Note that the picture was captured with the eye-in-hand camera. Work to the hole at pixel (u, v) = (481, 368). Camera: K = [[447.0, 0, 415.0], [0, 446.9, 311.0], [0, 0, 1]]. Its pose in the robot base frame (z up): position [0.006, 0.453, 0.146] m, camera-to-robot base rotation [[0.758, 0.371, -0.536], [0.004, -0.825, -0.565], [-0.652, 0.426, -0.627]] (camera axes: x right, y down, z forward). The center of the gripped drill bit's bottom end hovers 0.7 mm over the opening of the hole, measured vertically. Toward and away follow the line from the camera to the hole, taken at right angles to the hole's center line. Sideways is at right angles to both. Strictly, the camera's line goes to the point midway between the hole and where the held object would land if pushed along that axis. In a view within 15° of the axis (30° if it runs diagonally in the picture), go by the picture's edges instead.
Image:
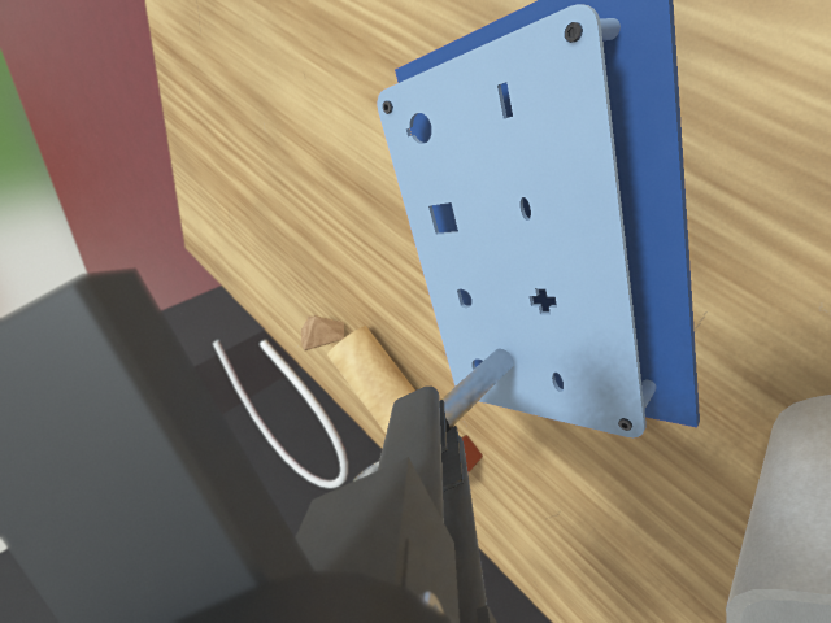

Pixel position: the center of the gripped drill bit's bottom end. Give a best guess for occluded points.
[504, 357]
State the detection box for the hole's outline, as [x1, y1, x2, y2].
[471, 358, 490, 378]
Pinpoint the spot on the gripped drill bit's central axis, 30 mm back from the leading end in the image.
[457, 402]
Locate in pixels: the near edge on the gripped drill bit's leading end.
[509, 353]
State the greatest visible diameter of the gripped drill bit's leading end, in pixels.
19 px
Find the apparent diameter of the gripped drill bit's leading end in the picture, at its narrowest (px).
13 px
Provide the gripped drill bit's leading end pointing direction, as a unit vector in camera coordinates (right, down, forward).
[0.64, -0.43, 0.64]
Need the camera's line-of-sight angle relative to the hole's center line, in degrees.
49.0°
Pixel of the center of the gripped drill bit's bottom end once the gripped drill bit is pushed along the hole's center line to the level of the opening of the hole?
[505, 357]
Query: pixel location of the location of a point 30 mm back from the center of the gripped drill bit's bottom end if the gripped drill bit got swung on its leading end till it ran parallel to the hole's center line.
[456, 402]
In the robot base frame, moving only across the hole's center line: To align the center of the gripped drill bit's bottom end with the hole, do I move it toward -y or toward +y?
-y
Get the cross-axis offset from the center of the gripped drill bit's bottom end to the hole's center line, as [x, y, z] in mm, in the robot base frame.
[-9.6, -11.5, 0.0]
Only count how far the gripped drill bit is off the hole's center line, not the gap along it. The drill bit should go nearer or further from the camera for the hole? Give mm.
Further, 14.7 mm.
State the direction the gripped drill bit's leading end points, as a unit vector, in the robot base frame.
[-0.01, 0.00, -1.00]
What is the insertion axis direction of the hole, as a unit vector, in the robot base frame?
[0.00, 0.00, -1.00]
